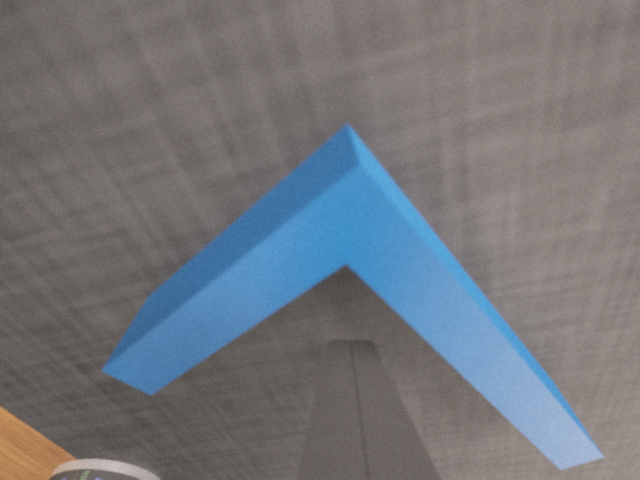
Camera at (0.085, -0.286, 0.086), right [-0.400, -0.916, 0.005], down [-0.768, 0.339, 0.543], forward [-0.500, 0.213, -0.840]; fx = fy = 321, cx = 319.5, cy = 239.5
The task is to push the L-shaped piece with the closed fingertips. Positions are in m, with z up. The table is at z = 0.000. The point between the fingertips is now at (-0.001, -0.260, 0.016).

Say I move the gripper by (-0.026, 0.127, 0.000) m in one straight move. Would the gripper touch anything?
No.

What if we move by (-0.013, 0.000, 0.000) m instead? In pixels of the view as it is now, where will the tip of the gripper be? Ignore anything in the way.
(362, 369)

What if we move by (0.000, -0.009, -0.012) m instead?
(369, 313)
